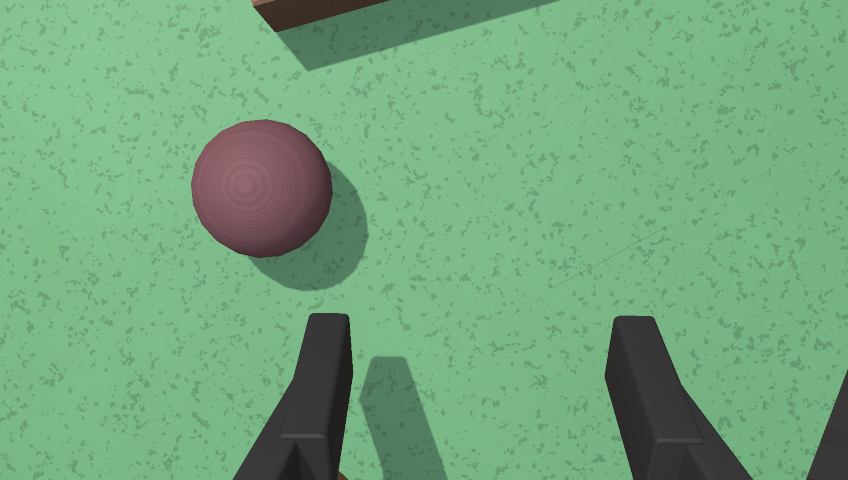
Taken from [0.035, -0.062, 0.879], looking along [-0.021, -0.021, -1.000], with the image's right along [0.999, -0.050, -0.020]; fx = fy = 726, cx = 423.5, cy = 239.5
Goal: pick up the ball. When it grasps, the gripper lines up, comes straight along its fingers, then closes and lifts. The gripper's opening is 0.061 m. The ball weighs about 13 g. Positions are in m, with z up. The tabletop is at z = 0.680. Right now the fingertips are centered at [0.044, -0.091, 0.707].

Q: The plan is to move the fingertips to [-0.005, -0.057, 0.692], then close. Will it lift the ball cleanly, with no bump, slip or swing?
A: Yes.
